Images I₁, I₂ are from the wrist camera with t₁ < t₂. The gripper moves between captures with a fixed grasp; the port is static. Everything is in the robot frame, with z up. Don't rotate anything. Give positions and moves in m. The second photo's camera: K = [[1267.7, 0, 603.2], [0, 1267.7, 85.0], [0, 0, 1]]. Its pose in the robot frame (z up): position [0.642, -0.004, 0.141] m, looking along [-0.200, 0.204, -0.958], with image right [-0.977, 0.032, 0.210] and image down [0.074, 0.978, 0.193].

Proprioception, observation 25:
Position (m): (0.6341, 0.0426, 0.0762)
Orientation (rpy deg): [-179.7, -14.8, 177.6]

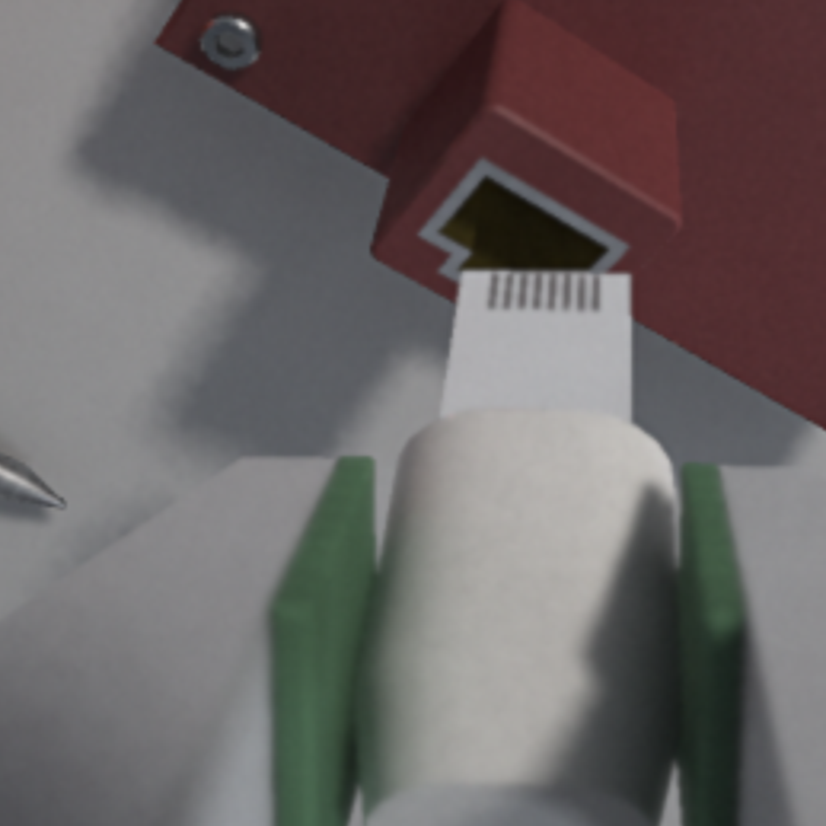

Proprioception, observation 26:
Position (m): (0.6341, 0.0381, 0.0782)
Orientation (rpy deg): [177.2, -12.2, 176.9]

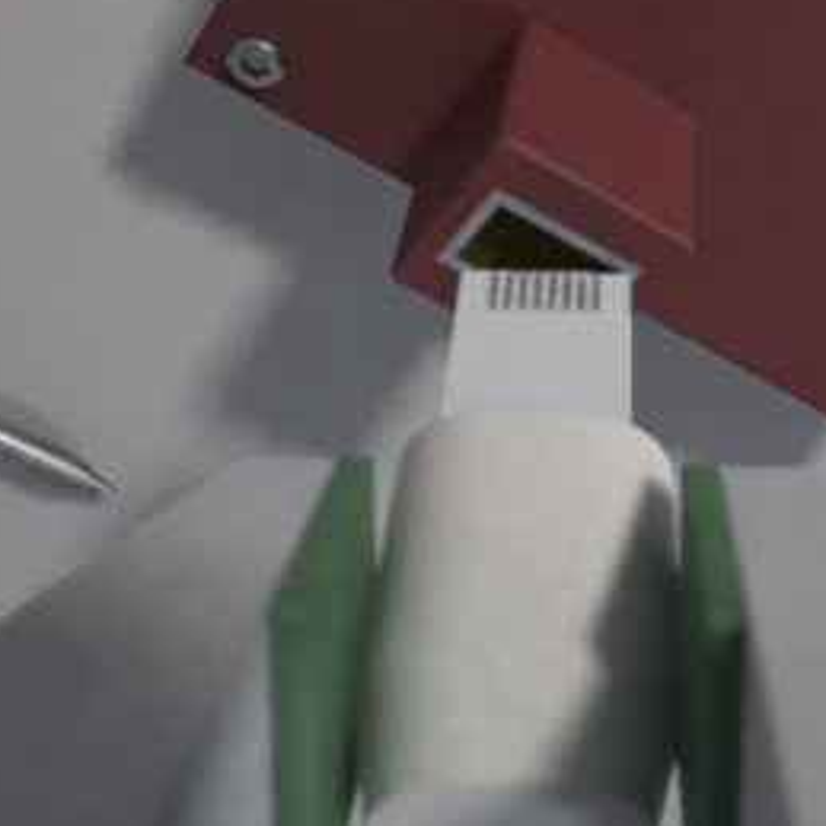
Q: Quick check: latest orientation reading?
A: [177.2, -12.2, 176.9]
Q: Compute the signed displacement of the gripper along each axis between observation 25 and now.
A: (0.0000, -0.0045, 0.0020)
